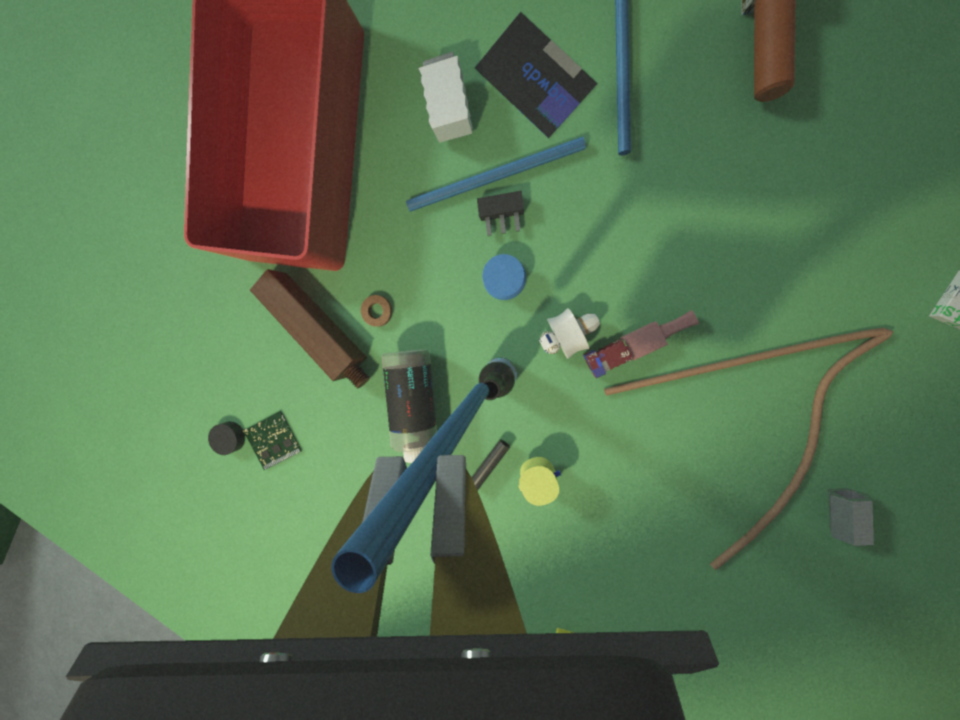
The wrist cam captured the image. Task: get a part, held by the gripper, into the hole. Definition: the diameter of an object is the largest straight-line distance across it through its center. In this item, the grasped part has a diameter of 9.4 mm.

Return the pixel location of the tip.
(481,390)
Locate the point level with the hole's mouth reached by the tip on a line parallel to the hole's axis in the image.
(484,385)
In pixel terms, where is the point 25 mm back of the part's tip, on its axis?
(473,401)
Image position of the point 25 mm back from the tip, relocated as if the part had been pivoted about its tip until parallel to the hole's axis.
(474,398)
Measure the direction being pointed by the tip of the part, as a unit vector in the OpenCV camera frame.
[0.17, -0.15, 0.98]
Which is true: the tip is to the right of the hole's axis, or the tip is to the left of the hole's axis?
Left
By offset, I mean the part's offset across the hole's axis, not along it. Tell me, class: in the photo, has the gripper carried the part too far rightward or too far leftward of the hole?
It has carried it too far leftward.
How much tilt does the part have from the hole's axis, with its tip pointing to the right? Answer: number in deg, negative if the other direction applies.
1
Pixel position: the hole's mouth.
(489,390)
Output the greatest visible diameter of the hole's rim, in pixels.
17
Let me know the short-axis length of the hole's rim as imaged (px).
17
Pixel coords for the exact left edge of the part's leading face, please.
(473,390)
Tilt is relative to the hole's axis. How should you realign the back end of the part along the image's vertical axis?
Tilt it up
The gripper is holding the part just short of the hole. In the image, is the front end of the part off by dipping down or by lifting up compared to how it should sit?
up
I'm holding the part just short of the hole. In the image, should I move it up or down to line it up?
down
